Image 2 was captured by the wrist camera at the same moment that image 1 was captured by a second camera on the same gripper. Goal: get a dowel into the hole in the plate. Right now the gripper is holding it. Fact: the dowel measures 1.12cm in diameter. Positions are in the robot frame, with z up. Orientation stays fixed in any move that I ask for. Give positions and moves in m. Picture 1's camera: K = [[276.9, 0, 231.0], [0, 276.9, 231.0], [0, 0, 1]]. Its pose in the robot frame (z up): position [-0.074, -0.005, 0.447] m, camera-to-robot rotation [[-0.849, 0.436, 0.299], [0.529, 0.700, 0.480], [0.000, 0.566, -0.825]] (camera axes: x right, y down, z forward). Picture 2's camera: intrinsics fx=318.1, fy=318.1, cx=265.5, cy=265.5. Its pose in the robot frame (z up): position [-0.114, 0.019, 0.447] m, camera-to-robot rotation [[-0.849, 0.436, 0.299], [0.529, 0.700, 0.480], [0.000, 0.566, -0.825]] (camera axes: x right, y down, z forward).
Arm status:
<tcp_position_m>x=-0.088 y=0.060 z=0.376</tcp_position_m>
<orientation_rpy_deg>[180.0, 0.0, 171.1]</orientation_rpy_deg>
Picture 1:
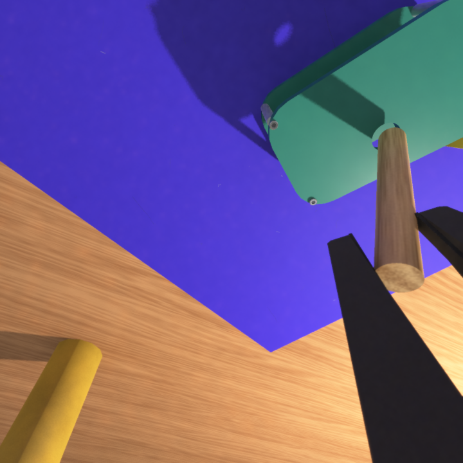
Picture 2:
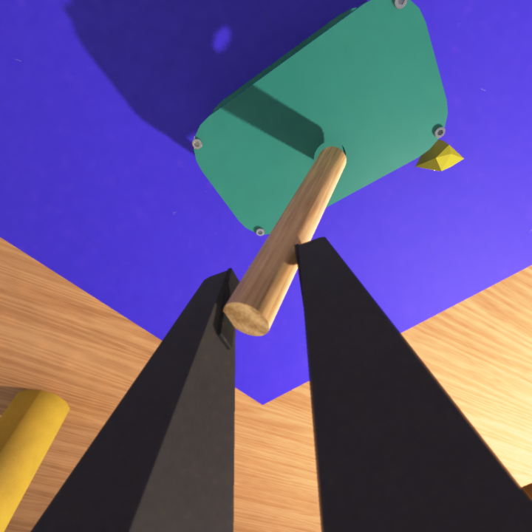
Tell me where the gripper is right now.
x=-0.088 y=0.060 z=0.376
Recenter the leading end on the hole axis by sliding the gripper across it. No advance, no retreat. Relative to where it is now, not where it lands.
x=0.000 y=0.000 z=0.000
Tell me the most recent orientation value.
[180.0, 0.0, 171.1]
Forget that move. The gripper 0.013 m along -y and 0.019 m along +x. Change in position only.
x=0.019 y=-0.013 z=0.000
